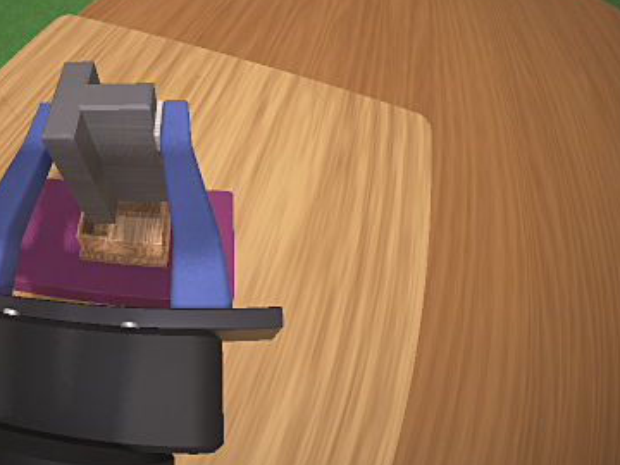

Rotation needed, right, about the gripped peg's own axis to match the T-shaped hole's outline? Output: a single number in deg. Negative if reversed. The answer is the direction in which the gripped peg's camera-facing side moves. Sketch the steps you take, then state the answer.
Across its lower end, its midline runs from (98, 190) to (167, 191)
Matched to the T-shaped hole, that would run from (98, 189) to (167, 192)
So it's rolled about 2° right
Answer: -2

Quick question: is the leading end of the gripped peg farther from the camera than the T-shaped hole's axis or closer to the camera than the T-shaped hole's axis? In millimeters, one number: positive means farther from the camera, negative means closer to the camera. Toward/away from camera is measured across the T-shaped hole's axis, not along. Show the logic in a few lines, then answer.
Lower end at (132, 190), T-shaped hole at (124, 203)
Gap along the axis ≈ 12.1 mm
Pushed straight in, it lands at (134, 204)
Its miss has a component of 2.6 px closer to the camera
Scale that way ≈ 1.69 px/mm
Offset = 2.6 / 1.69 = 1.5 mm
Answer: -1.5

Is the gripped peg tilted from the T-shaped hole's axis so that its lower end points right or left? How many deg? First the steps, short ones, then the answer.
Lower end at (132, 190)
50 mm back along its center line: (110, 125)
If it were straight, that would be at (120, 117)
The difference has a component of 11.7 px left
At about 2.62 px/mm, that's 11.7 / 2.62 = 4.5 mm
Its tail end leans asin(4.5 / 50) = 5° that way, so its lower end points right
Answer: right, 5°

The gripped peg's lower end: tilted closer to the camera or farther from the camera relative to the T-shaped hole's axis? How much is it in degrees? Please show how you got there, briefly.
If it were straight, the gripped peg would be seen about 34° from end-on
It's seen about 31° from end-on
Its tail end leans 34 - 31 = 3° closer to the camera, so its lower end points farther from the camera
Answer: farther, 3°
